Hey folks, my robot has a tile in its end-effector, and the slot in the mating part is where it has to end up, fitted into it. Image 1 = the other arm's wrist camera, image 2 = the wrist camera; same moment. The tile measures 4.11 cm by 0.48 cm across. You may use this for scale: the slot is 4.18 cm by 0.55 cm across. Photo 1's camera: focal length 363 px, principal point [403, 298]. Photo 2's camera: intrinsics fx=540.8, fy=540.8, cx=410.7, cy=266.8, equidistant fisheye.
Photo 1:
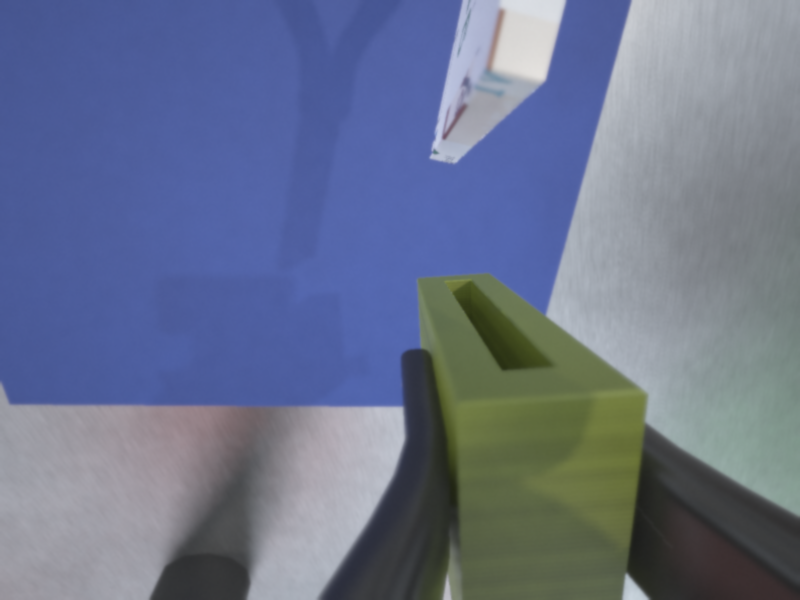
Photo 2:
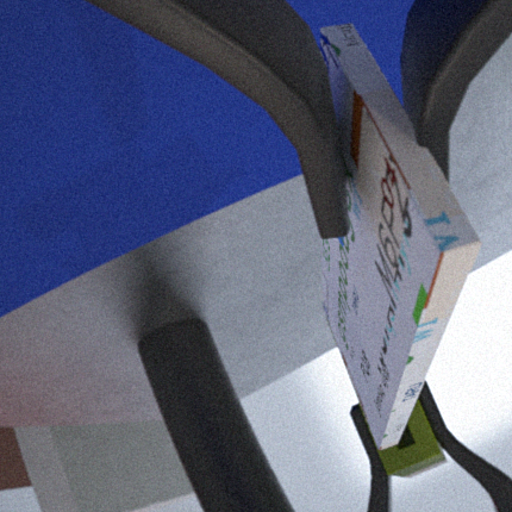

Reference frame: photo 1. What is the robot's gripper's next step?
Swing the tile's back end 14.4° left and 6.5° closer to the camera, pivoting on its tip. Move the tile 2 mm right and 2 mm farther from the camera. Then guide it straight in.

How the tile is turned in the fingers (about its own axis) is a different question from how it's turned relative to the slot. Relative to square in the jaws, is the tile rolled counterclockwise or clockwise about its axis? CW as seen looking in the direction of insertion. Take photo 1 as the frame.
Counterclockwise

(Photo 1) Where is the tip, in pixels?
[463, 136]

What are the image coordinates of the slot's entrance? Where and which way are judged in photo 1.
[480, 308]

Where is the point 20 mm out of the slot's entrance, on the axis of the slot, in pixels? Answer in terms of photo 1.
[479, 173]

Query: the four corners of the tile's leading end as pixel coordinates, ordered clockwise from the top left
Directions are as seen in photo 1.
[485, 68], [544, 83], [454, 164], [429, 158]

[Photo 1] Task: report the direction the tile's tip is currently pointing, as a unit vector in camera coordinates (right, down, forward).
[-0.20, 0.96, 0.19]

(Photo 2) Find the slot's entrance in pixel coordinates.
[380, 382]

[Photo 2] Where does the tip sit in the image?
[358, 373]

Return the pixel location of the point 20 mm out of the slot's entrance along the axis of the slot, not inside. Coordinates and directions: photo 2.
[368, 368]

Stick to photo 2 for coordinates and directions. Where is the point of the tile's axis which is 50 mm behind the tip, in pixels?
[368, 270]

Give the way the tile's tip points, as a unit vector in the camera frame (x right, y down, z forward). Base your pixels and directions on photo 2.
[-0.12, 0.53, 0.84]

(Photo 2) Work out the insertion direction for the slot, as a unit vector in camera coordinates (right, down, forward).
[0.10, 0.39, 0.91]

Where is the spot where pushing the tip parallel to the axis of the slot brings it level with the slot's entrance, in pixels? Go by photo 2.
[374, 390]

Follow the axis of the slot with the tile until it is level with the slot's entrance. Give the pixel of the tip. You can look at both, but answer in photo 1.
[466, 312]
